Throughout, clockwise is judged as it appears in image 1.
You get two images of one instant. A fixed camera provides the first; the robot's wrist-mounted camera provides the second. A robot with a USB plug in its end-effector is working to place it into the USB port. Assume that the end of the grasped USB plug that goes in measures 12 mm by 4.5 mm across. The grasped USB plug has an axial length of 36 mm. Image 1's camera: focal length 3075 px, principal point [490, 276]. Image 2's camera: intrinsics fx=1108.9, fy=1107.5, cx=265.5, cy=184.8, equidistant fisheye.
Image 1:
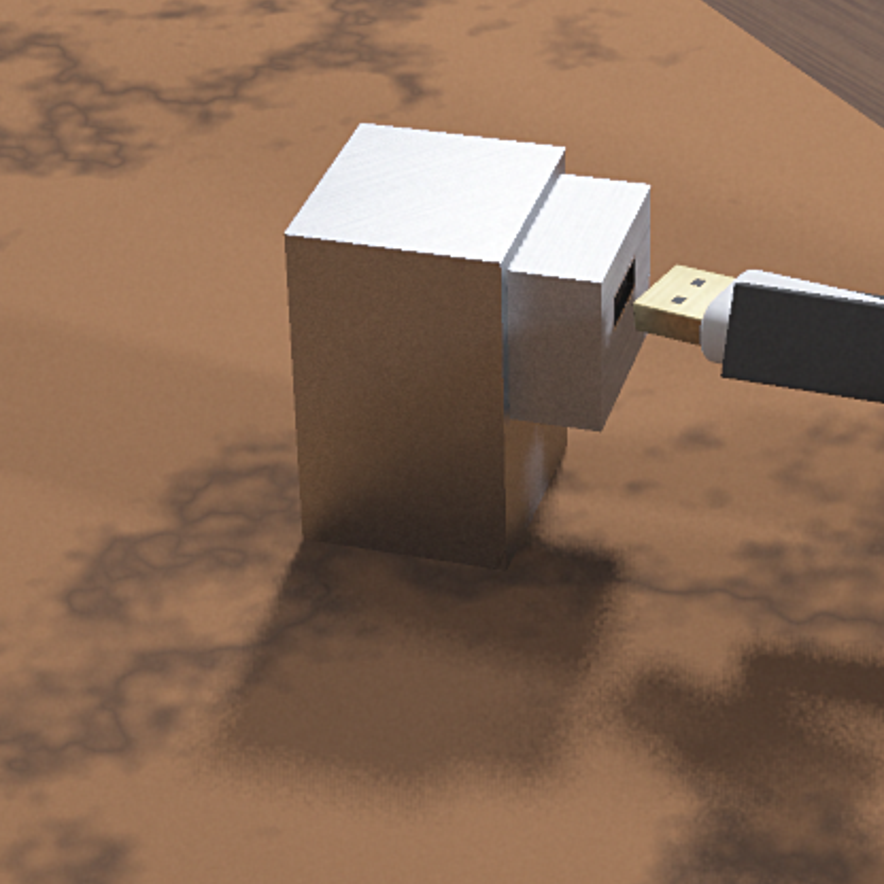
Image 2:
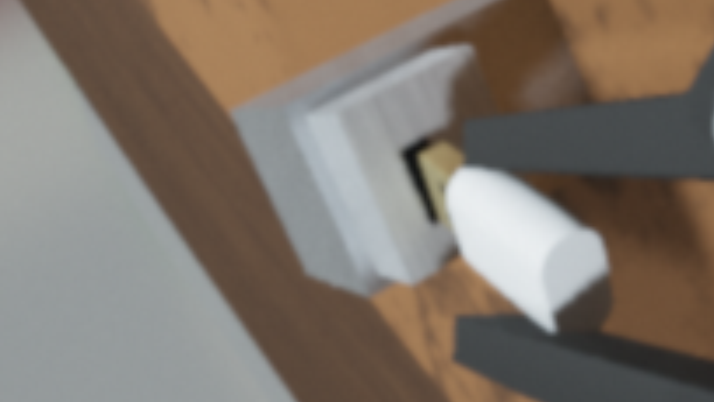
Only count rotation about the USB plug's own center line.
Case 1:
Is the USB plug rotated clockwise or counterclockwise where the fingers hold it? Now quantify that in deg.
counterclockwise, 31°
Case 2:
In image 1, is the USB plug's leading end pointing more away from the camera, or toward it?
away
